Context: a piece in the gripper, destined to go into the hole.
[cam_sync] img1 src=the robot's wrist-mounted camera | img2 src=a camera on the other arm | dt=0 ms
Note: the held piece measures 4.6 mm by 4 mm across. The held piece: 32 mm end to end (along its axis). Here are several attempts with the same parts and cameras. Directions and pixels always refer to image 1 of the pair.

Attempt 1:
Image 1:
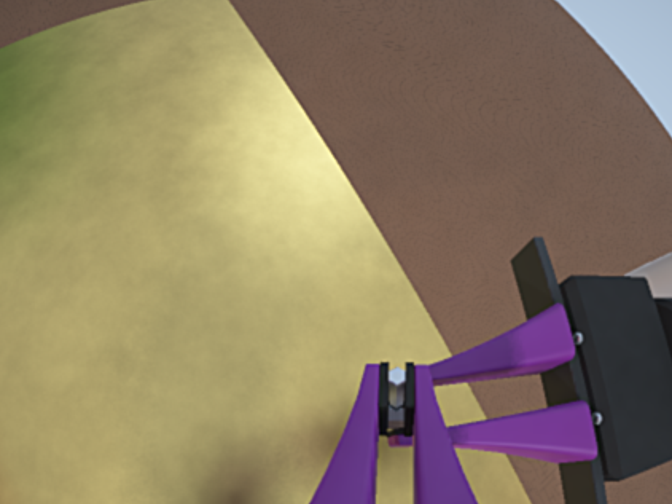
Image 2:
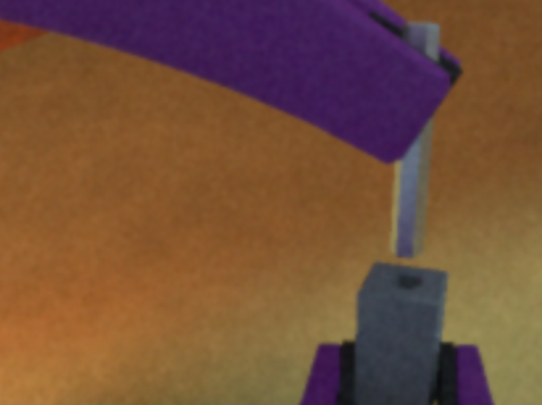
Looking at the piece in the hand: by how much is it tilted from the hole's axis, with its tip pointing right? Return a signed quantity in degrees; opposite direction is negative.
0.0
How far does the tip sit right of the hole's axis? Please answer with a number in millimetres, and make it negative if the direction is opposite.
0.0
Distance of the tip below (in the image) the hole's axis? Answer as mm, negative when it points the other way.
0.0
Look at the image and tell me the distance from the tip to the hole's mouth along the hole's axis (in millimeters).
4.3 mm

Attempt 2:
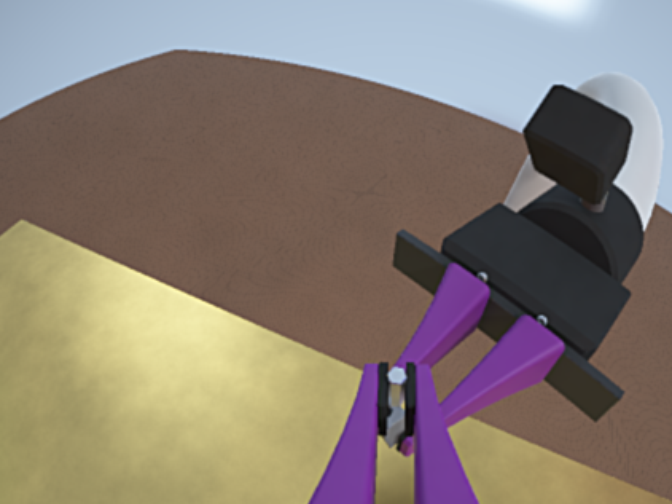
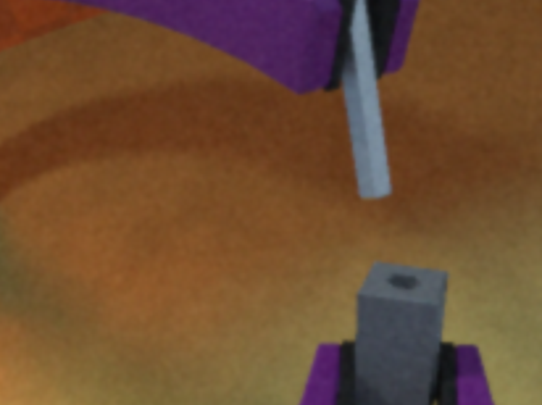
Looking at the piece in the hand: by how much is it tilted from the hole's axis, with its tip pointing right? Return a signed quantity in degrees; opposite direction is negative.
-2.5
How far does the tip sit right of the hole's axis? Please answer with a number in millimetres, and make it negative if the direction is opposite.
4.5
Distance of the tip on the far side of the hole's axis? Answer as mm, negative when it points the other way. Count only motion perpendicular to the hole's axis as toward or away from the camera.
-2.7
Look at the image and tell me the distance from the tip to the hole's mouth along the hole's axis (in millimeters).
13.6 mm
